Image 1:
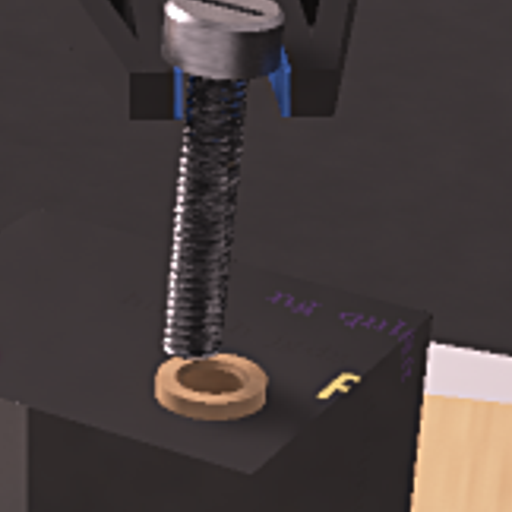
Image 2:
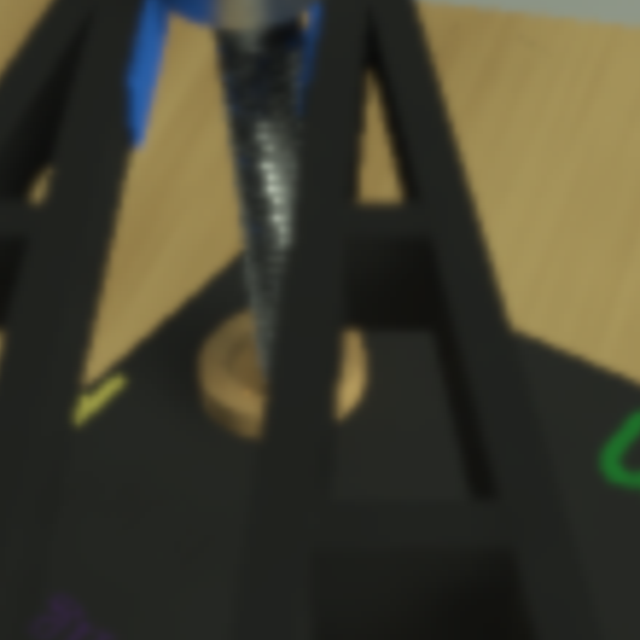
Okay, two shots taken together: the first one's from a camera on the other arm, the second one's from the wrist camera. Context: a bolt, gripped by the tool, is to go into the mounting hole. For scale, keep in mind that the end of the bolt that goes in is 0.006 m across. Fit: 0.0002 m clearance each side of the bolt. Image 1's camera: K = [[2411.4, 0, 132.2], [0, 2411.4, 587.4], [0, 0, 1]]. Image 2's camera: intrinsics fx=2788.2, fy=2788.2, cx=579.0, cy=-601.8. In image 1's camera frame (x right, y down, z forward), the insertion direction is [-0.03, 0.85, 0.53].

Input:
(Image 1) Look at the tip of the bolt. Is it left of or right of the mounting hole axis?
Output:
Left
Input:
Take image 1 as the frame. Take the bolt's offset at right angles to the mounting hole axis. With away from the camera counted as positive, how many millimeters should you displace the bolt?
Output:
-2.5 mm
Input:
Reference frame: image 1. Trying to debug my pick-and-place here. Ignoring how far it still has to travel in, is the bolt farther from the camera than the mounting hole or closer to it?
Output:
Farther
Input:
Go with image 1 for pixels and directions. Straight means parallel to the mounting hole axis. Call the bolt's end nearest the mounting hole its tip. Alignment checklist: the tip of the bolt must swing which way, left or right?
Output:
right
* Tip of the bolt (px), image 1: [192, 349]
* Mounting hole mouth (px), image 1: [212, 377]
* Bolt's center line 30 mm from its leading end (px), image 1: [219, 66]
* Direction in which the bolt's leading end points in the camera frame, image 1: [-0.08, 0.85, 0.53]
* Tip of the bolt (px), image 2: [303, 364]
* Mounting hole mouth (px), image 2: [281, 357]
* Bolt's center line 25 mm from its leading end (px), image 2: [261, 53]
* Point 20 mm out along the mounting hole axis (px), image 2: [260, 115]
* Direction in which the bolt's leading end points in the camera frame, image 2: [0.07, 0.93, 0.37]
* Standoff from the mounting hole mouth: 1.8 mm
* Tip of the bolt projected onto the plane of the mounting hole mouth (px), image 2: [305, 385]
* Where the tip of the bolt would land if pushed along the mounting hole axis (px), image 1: [191, 364]
